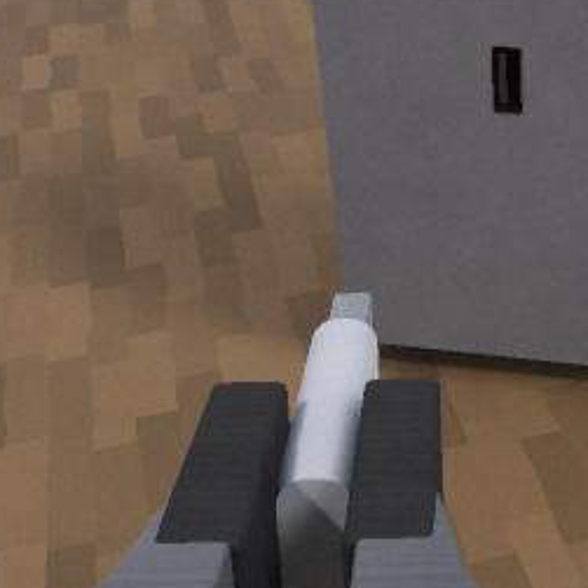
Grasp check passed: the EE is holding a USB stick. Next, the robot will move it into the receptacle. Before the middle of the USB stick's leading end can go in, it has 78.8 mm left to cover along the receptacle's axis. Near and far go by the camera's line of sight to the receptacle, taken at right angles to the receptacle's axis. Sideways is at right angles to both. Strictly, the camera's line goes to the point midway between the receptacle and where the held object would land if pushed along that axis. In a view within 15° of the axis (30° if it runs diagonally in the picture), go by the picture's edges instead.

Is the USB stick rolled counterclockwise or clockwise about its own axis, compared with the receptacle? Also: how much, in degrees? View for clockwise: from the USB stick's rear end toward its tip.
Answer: 0°
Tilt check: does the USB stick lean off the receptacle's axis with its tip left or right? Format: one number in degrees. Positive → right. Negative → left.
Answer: -8
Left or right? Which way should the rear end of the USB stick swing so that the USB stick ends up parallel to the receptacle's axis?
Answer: Left
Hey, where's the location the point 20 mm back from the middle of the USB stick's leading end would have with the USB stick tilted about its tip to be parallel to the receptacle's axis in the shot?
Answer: [301, 443]
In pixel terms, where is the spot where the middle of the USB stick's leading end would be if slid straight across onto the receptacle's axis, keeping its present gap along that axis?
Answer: [381, 345]
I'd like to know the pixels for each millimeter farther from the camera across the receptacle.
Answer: 5.1
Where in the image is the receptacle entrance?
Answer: [506, 80]
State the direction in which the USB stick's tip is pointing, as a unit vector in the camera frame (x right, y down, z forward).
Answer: [0.00, -0.34, 0.94]
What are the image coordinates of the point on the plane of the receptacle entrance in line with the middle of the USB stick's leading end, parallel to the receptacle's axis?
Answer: [488, 75]
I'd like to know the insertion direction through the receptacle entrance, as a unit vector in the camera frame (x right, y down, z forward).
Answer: [0.23, -0.51, 0.83]
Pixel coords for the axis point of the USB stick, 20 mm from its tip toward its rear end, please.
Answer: [341, 415]
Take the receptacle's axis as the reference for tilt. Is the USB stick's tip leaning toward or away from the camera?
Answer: It's leaning away from the camera.
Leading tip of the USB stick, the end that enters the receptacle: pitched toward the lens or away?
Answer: Away
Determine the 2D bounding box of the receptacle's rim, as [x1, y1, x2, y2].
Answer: [491, 46, 522, 114]
